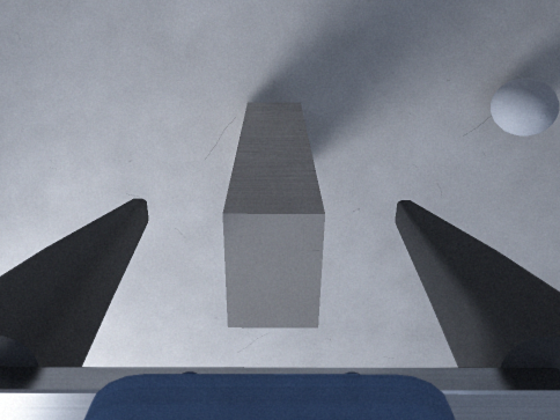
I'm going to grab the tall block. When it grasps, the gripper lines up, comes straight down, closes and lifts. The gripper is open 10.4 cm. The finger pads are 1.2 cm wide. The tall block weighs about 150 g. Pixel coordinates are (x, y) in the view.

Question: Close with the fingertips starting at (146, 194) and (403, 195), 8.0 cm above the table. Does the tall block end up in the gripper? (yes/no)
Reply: yes
